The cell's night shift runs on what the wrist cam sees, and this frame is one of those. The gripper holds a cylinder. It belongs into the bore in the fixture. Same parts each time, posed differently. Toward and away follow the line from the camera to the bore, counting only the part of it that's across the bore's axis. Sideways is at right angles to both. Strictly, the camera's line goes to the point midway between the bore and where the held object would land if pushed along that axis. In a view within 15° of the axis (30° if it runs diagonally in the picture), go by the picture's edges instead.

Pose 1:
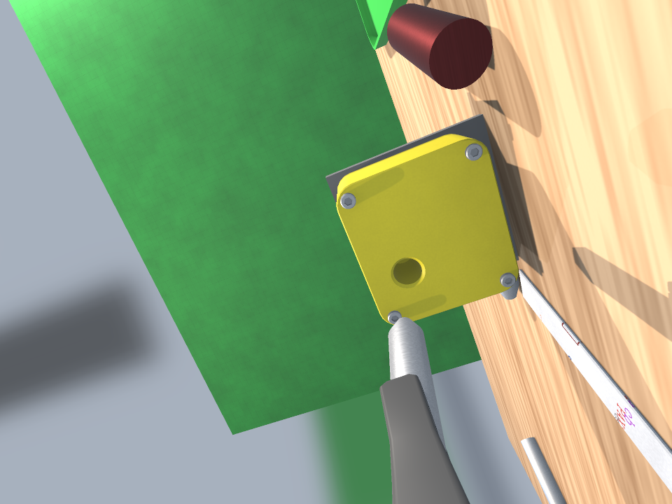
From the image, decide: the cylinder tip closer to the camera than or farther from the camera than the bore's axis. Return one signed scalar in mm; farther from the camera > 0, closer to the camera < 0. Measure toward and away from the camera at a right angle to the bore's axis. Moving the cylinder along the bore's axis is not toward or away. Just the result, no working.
+3.0
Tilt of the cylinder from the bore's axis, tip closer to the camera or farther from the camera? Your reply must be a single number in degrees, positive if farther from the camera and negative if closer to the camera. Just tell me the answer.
-1
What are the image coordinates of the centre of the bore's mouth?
(408, 272)
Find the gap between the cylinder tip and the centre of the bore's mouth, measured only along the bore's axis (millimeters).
30.2

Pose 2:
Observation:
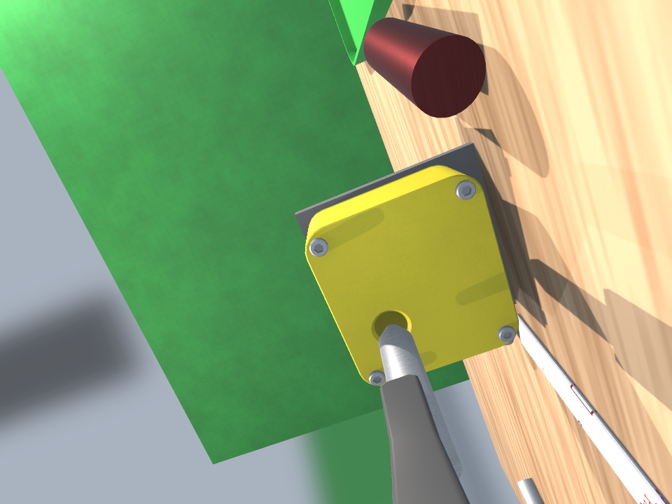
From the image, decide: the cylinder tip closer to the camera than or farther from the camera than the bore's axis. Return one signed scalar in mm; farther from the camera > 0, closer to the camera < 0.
0.0
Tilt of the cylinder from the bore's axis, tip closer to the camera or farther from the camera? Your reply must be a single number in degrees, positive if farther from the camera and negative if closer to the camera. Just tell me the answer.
0
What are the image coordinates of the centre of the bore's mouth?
(391, 327)
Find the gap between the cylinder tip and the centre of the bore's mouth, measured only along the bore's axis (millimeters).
2.3

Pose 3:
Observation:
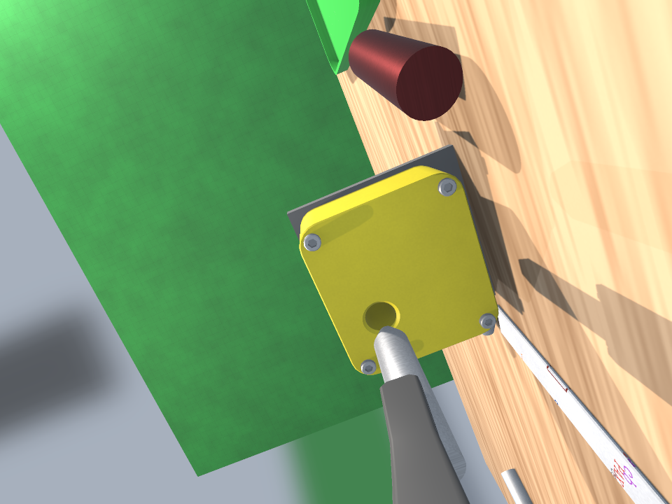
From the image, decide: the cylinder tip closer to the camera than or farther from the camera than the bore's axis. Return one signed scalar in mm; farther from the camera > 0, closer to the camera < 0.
+0.1
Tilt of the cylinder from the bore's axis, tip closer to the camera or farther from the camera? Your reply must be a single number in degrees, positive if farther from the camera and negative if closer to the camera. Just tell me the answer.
0
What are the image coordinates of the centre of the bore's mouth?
(381, 318)
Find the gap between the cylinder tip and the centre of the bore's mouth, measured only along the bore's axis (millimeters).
10.5

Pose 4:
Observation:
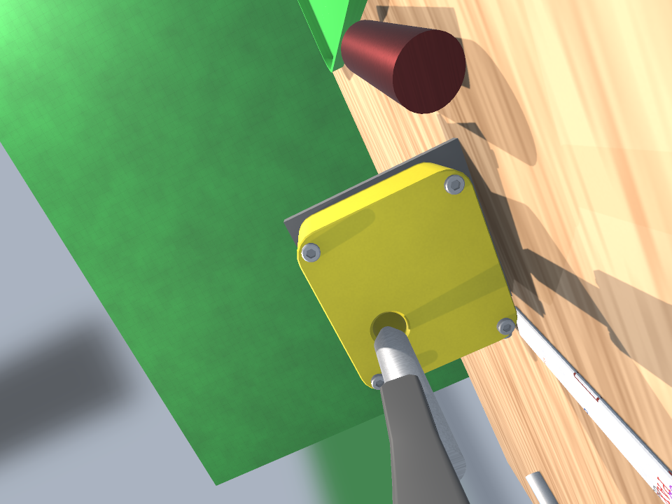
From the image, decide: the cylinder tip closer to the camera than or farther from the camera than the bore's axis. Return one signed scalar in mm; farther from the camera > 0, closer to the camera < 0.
+1.0
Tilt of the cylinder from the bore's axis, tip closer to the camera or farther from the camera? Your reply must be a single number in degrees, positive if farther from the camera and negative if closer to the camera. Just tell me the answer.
0
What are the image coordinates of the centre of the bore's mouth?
(390, 329)
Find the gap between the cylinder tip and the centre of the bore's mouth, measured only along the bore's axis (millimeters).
0.1

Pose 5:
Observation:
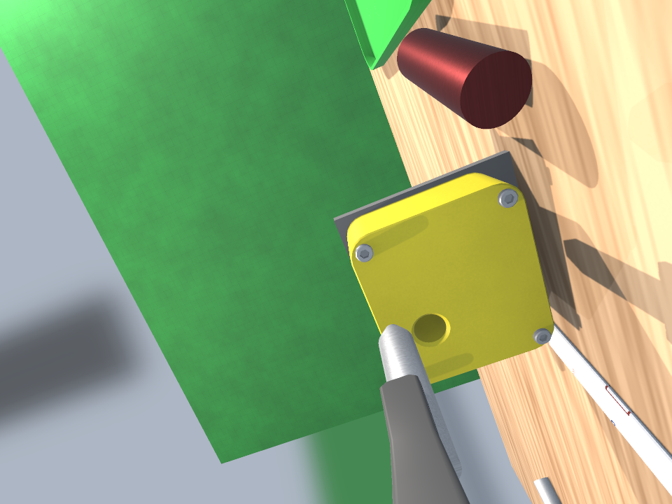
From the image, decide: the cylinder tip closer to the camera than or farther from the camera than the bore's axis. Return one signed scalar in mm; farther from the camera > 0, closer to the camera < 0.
-8.5
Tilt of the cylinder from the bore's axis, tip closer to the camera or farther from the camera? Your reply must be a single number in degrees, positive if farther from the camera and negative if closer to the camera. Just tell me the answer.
0
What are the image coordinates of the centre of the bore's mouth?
(430, 330)
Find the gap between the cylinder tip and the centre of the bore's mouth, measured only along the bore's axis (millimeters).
5.4
